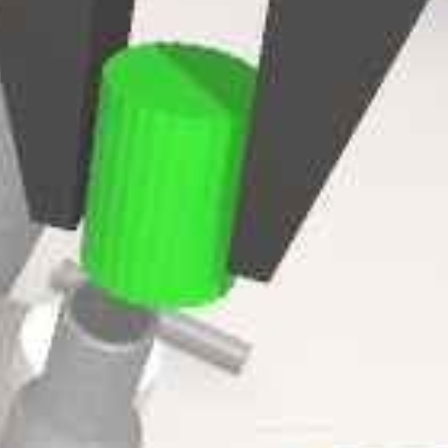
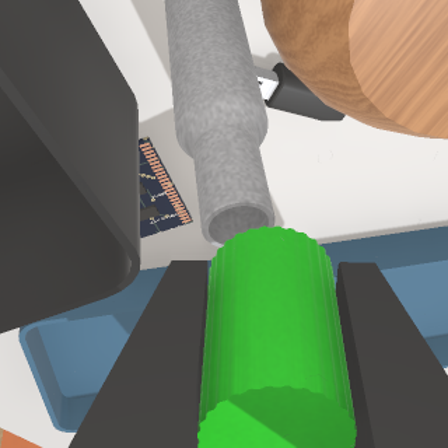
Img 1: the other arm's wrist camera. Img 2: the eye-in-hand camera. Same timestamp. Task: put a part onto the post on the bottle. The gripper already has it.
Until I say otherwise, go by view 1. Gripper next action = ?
Tilt the part's tail end 8° to the right and 11° nearer to the camera, pivoting on its leading end. Move the part 3 mm to the left. Then guide it straight on.
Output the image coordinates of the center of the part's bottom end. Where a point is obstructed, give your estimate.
(157, 264)
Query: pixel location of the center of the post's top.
(111, 311)
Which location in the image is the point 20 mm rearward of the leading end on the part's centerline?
(183, 93)
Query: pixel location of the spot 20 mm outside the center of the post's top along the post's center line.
(153, 177)
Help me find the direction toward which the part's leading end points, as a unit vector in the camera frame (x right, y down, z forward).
[-0.05, 0.87, 0.49]
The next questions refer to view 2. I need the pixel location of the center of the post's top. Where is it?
(238, 226)
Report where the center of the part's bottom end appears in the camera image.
(270, 273)
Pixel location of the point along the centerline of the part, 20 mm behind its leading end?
(276, 424)
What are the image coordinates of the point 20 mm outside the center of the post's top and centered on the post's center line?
(262, 367)
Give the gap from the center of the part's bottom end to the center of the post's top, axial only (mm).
8 mm
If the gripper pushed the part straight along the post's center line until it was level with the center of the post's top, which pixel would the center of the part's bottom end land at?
(260, 221)
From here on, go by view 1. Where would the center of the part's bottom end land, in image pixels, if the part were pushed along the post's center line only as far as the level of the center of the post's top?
(140, 318)
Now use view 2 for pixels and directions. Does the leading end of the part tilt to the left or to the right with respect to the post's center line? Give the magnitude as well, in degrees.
Right, 7°
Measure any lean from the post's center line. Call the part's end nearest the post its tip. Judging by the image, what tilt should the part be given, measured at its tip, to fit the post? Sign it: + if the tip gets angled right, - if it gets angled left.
-7°
